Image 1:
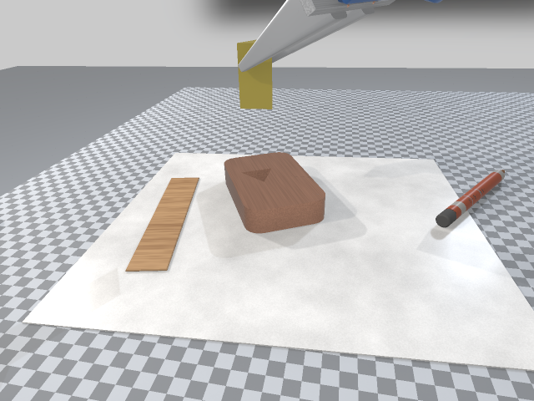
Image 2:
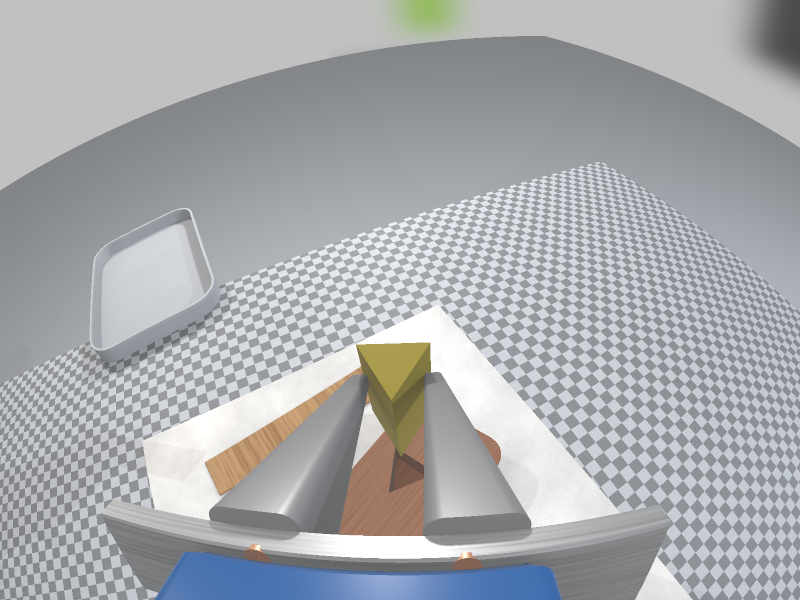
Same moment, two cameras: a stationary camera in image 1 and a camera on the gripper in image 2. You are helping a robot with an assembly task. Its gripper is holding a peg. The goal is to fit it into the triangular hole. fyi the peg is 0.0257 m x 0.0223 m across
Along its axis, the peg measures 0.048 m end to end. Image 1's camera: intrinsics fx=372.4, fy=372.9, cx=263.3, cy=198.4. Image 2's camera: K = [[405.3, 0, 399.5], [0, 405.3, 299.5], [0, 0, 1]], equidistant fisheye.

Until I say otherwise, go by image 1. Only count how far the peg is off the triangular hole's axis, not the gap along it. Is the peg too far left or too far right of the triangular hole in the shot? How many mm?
Right, 1 mm
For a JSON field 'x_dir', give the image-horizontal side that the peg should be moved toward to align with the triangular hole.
left
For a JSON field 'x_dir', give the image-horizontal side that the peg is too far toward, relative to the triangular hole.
right
